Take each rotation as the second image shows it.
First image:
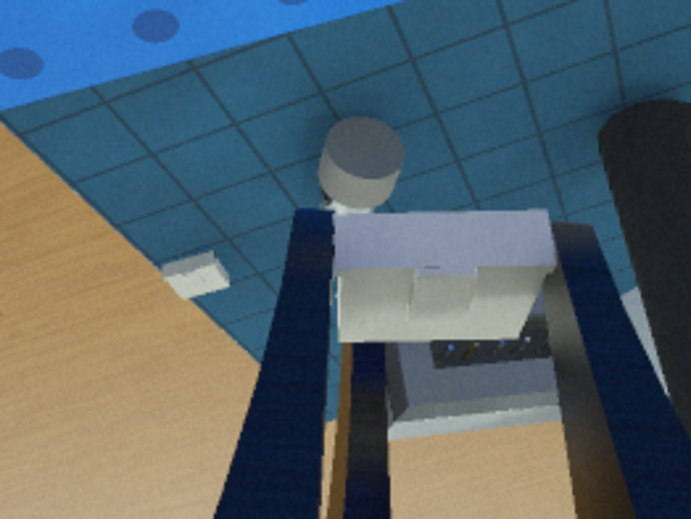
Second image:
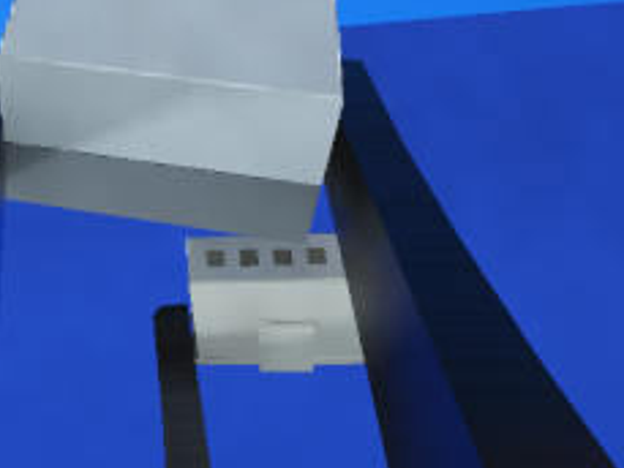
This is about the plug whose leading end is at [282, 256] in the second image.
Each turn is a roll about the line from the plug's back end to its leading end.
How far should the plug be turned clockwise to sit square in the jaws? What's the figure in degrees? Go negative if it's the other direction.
-4.8
